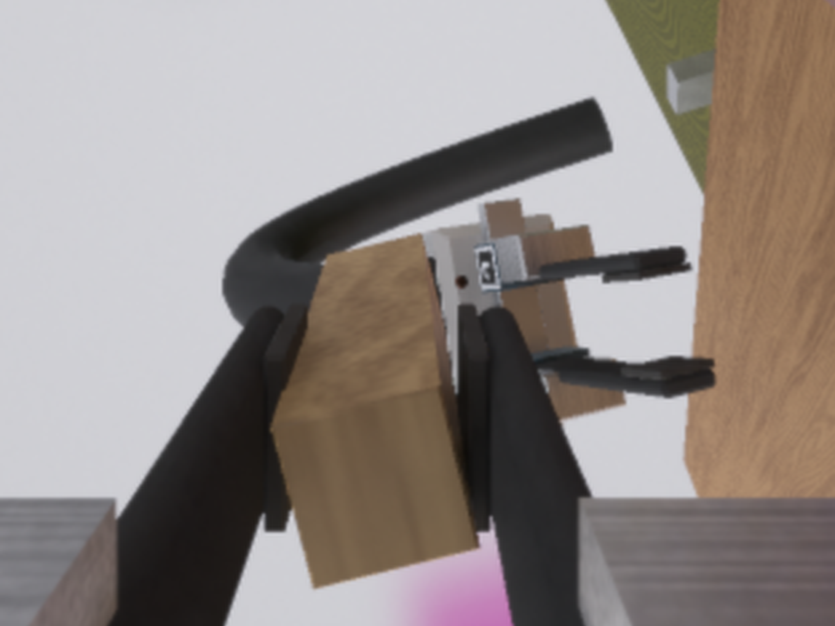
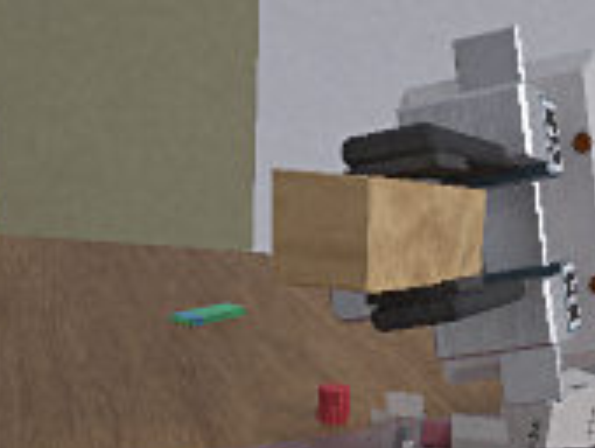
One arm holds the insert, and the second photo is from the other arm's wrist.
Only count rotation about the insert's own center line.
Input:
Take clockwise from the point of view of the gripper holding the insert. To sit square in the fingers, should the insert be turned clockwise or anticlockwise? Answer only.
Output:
Clockwise
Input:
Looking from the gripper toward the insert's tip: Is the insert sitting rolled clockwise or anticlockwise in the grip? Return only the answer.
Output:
Anticlockwise
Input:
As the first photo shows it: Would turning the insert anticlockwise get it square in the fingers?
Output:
No
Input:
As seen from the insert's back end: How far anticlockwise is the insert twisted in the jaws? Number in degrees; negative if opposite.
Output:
14
